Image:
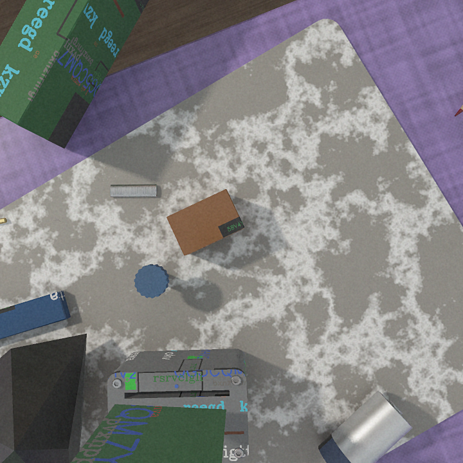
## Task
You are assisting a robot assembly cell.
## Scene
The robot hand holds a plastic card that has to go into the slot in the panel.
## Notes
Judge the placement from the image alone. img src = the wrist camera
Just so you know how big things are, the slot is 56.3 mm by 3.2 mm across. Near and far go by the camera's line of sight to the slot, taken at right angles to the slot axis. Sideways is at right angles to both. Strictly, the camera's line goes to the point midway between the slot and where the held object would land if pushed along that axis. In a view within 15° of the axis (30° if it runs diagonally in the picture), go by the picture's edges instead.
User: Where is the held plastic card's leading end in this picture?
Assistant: (170, 407)
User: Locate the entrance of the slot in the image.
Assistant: (176, 394)
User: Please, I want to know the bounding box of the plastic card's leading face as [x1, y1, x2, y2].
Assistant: [117, 404, 223, 410]
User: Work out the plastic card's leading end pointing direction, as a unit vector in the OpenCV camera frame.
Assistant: [0.03, 0.03, 1.00]
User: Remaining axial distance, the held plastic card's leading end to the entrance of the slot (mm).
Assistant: 21.0 mm
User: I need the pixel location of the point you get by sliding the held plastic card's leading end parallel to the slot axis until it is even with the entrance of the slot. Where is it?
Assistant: (177, 391)
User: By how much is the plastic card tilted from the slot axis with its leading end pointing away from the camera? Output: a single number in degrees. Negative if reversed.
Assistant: 0
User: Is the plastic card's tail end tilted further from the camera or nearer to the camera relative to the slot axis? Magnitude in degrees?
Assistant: 0 degrees
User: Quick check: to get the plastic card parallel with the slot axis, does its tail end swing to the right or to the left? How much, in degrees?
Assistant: 0 degrees
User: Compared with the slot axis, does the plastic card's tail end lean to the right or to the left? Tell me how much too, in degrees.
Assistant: 0 degrees
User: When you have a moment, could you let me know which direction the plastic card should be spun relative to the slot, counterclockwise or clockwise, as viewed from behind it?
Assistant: Counterclockwise
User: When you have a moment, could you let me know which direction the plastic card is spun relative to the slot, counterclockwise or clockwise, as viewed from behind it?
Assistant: Clockwise
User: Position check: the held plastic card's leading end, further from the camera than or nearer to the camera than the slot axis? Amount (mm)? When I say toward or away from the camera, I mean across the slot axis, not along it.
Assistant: 1.5 mm nearer
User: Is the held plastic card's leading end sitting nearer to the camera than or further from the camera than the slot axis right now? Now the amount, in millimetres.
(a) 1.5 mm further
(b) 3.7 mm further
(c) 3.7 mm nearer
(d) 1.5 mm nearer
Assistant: d
